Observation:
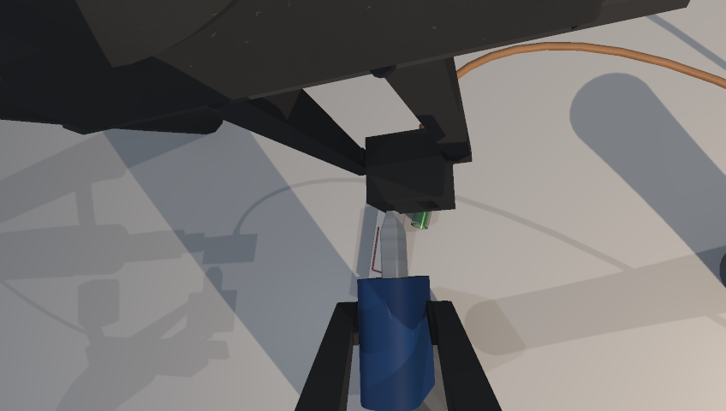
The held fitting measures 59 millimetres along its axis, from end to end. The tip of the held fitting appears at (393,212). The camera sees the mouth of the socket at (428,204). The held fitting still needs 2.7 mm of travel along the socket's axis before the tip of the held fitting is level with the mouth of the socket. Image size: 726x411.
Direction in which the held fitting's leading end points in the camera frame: [-0.03, -0.99, 0.15]
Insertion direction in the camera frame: [-0.02, -0.98, 0.20]
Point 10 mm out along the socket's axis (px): (429,233)
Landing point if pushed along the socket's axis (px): (392,204)
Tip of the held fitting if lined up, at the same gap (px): (428,212)

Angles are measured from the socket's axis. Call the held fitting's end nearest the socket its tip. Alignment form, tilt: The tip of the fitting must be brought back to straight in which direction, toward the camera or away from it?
The tip must be brought back 3° away from the camera.

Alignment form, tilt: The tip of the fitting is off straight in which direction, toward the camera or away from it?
The tip is off straight by 3° toward the camera.

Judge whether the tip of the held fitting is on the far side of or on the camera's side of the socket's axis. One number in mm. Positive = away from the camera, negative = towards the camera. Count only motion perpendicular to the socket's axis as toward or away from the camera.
-4
